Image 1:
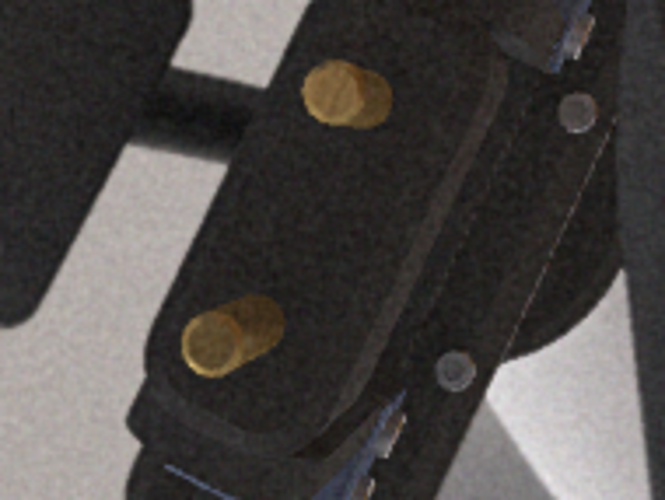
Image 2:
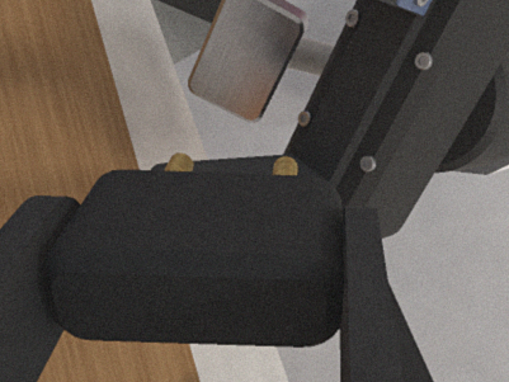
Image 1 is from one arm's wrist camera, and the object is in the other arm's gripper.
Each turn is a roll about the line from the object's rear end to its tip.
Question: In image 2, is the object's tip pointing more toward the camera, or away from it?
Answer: Away
